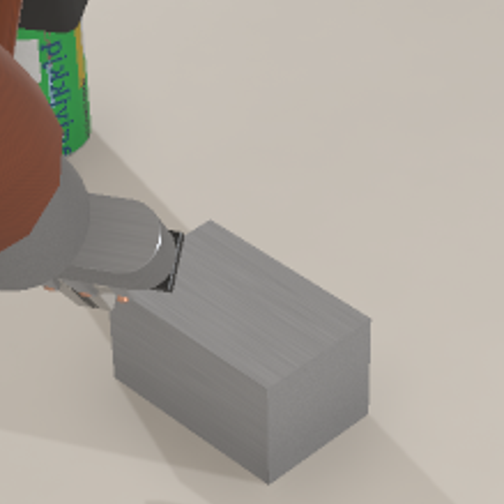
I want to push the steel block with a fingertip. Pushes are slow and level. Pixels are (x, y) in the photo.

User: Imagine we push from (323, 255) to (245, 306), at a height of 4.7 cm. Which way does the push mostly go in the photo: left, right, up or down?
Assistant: left

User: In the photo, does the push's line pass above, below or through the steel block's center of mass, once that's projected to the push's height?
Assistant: Through it

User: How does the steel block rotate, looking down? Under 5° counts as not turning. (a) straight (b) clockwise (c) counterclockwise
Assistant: a
